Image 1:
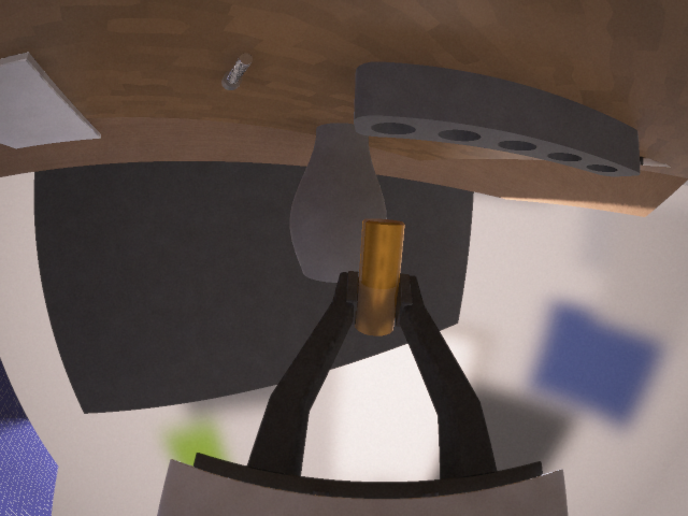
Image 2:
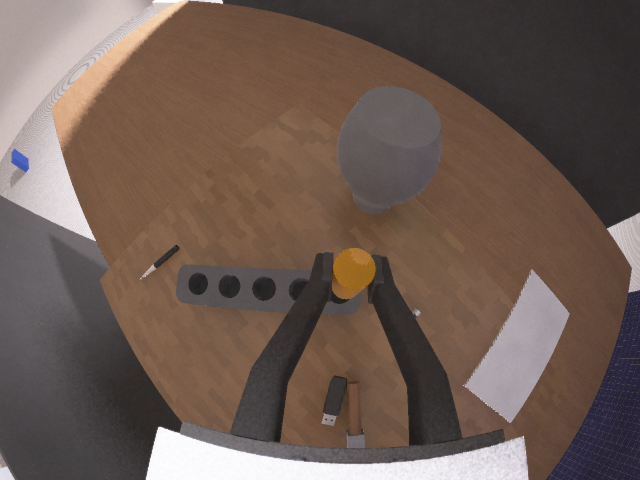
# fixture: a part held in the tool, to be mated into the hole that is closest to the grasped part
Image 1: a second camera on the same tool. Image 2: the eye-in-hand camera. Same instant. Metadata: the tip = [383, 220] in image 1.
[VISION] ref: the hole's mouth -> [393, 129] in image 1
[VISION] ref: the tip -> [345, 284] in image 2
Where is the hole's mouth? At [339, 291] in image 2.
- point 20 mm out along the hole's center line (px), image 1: [391, 169]
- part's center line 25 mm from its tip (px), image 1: [379, 271]
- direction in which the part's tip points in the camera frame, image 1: [0.05, -0.97, -0.22]
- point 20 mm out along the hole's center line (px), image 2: [340, 289]
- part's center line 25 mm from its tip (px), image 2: [349, 278]
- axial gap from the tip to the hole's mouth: 44.6 mm
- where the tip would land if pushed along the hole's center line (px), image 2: [342, 290]
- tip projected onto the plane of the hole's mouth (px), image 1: [387, 128]
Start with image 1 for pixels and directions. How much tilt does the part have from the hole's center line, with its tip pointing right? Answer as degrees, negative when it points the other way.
1
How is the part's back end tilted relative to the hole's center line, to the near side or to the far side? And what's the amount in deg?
1° to the far side
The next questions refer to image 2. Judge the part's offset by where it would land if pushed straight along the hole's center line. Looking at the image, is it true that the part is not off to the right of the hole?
No
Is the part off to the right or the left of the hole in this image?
The right
